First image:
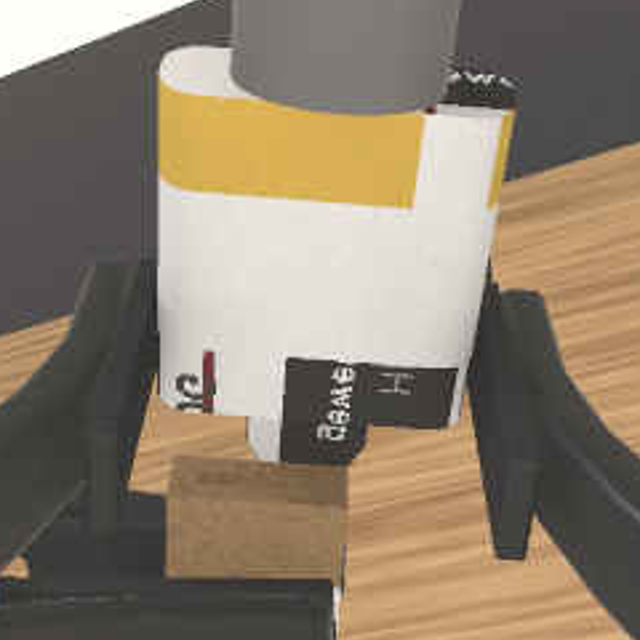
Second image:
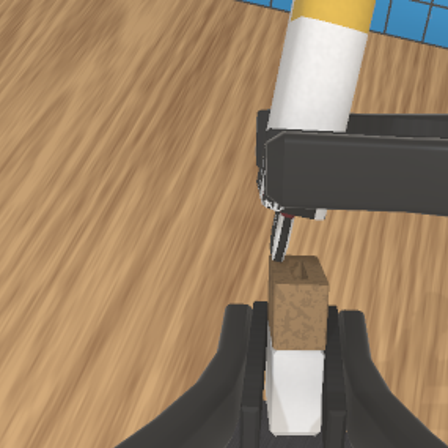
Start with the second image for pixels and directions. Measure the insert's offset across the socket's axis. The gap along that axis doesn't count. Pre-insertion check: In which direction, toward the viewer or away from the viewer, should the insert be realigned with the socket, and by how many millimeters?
Toward the viewer, 4 mm

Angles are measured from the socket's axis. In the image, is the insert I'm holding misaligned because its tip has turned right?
No

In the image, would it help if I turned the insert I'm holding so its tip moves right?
Yes

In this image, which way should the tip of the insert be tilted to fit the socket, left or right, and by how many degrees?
Right, 10 degrees

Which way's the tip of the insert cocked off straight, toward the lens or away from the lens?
Toward

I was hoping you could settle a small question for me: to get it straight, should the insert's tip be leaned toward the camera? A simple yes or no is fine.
No

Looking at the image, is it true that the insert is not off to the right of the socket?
Yes
